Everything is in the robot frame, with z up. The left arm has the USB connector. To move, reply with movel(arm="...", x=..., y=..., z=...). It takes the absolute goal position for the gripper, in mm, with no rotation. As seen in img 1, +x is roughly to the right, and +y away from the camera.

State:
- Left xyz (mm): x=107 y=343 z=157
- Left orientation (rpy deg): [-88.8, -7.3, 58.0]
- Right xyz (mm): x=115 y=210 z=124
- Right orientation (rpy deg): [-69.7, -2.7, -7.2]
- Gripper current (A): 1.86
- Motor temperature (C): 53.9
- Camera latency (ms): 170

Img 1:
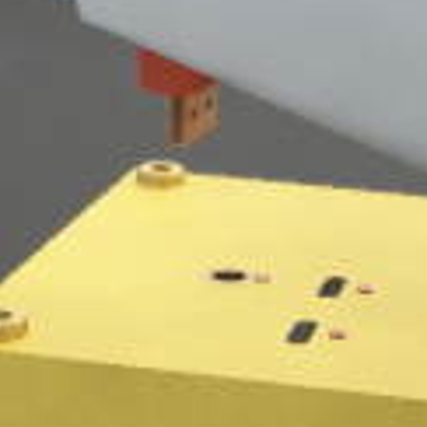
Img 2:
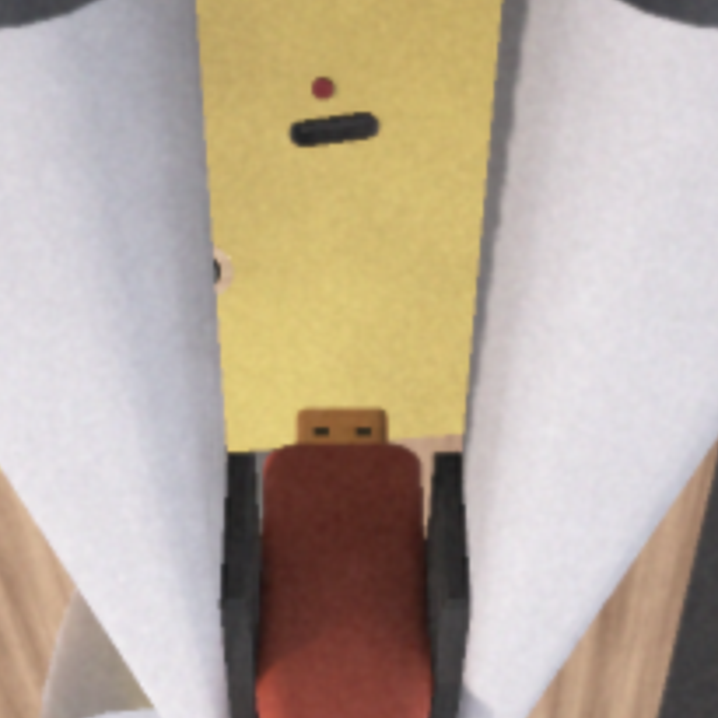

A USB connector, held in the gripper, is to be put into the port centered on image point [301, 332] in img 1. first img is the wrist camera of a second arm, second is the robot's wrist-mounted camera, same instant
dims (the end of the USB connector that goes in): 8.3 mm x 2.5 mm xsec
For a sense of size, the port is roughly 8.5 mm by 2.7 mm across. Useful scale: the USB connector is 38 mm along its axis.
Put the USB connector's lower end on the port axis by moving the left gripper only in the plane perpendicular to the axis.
movel(arm="left", x=120, y=339, z=157)
